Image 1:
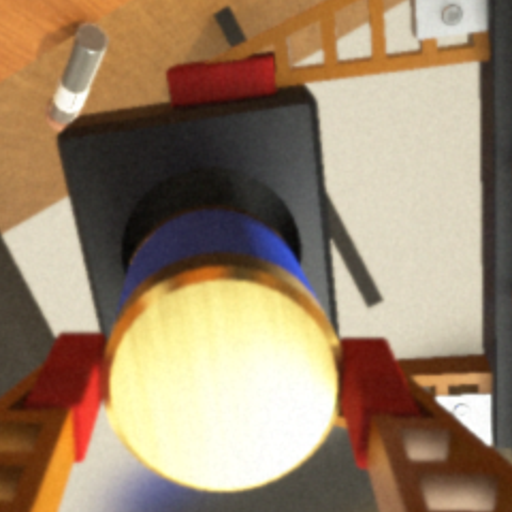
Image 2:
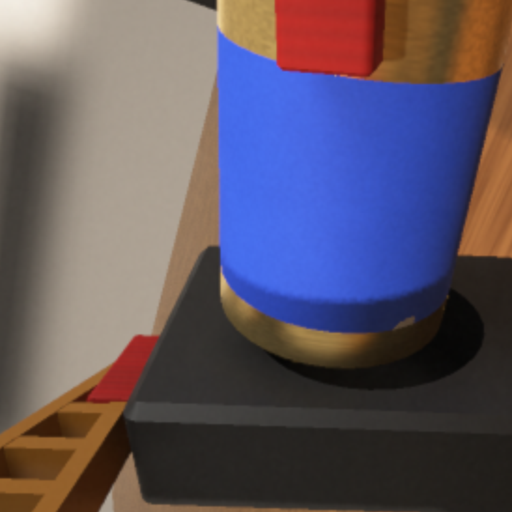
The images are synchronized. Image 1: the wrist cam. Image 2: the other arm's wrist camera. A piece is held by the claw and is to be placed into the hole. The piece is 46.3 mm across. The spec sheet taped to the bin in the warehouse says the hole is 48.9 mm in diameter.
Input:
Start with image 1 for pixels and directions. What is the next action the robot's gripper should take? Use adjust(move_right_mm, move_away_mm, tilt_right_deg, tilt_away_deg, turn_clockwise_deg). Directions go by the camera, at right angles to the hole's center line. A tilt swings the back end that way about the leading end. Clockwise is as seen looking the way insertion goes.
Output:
adjust(-0.9, -7.9, -3, 6, 0)
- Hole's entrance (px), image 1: [211, 256]
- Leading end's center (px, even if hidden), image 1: [212, 287]
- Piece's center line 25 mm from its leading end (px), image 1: [216, 317]
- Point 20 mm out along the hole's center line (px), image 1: [209, 283]
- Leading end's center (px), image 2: [332, 304]
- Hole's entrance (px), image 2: [369, 319]
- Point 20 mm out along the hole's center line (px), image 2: [373, 233]
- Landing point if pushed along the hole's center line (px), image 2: [332, 316]
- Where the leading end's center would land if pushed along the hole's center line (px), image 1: [213, 283]

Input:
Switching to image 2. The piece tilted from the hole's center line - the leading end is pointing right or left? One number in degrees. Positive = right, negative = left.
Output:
-5.0
